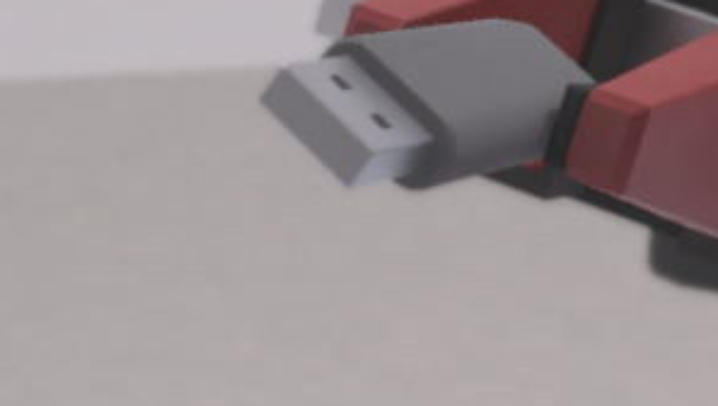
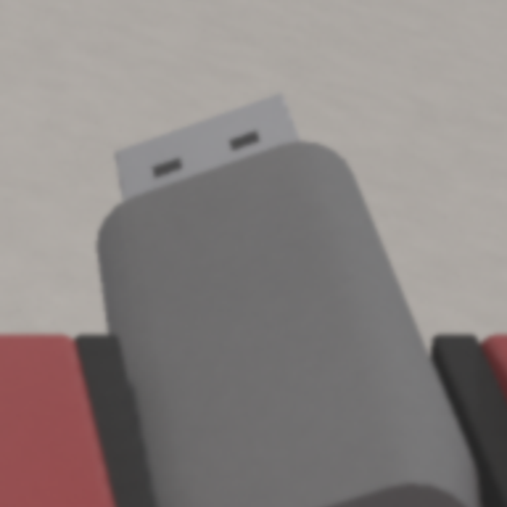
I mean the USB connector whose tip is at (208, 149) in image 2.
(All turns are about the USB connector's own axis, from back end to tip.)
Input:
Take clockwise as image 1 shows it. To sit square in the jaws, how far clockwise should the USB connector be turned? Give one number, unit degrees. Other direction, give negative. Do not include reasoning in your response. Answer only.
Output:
-22

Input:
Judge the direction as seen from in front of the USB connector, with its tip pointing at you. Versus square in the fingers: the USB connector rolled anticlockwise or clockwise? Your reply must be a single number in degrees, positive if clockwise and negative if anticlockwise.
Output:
22

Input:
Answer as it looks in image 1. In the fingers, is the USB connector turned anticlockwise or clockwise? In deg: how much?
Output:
22° clockwise

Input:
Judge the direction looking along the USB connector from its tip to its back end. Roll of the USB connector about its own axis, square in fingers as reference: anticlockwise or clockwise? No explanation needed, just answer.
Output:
Clockwise

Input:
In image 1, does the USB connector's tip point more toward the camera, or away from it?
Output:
Toward
